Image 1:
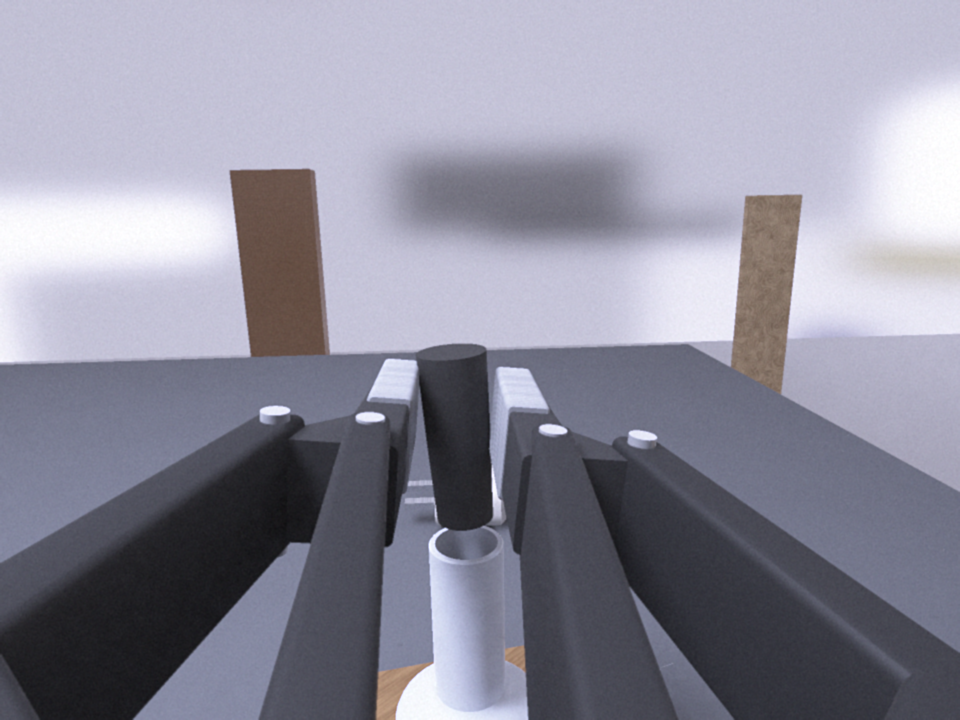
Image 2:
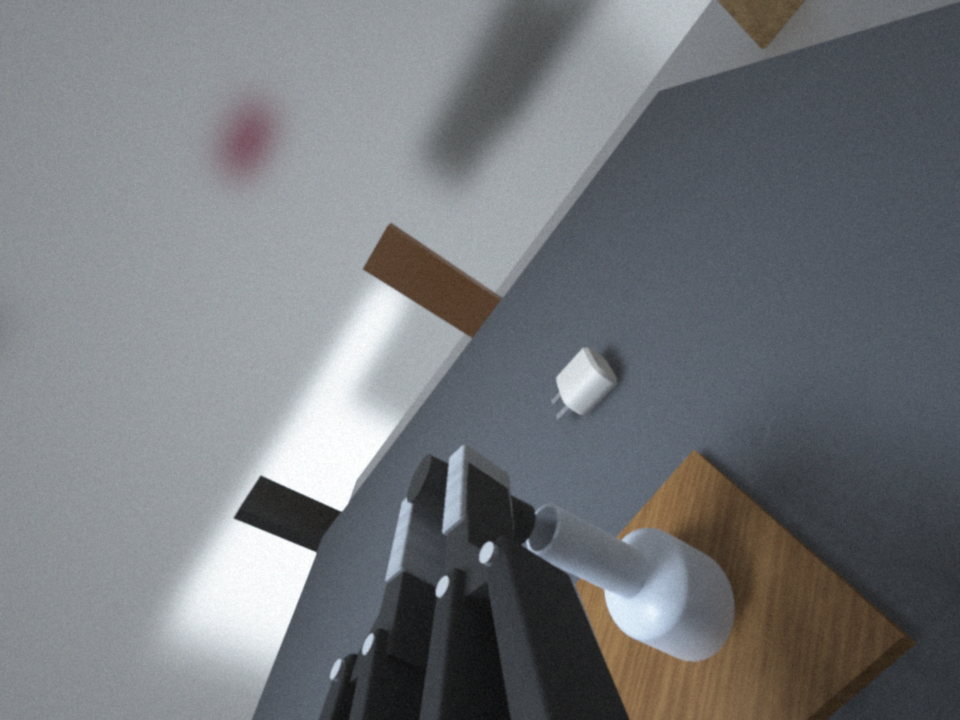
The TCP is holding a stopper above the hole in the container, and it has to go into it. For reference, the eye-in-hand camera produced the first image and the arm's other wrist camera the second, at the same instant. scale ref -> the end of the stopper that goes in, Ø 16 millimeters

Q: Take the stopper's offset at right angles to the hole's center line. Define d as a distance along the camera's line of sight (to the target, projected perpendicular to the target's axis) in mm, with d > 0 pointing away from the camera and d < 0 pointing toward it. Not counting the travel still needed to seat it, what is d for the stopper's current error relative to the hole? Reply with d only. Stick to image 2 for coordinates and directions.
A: -1.8
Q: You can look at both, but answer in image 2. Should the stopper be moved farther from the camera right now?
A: Yes
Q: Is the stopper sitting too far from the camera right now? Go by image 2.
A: No
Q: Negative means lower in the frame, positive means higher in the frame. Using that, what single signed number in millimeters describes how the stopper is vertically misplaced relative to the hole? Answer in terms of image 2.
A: -1.6 mm
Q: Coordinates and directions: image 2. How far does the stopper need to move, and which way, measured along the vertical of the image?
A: 1.6 mm toward the top
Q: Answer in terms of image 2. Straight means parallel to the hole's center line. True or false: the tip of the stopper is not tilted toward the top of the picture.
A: False
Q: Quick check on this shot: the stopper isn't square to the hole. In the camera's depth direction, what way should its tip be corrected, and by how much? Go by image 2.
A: Away from the camera, 2°
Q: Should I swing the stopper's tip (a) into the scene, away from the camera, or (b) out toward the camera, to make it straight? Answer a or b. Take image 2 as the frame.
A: a
